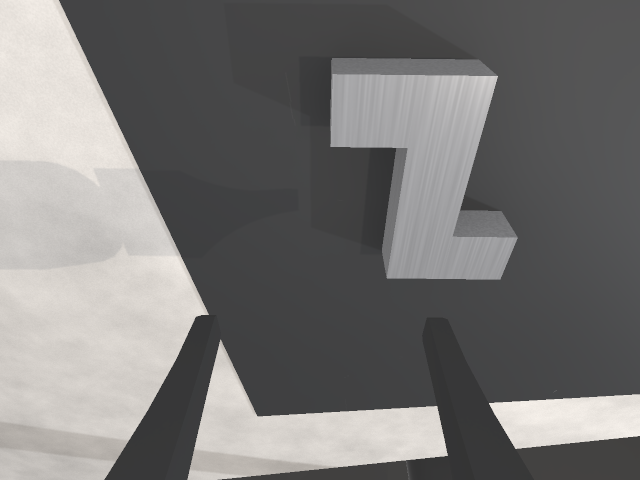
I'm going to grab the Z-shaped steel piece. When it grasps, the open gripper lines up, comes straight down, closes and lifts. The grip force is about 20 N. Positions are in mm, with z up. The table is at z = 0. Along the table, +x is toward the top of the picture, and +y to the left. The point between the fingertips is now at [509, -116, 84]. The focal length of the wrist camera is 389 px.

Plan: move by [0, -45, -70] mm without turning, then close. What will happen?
It's held firmly, and lifts cleanly.

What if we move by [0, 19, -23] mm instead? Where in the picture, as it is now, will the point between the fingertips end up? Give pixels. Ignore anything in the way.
[269, 274]

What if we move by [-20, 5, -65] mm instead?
[311, 244]

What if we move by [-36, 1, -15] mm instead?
[318, 353]

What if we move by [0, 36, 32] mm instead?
[179, 421]

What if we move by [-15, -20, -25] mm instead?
[371, 300]

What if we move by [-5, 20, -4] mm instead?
[261, 325]

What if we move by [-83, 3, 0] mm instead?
[313, 442]
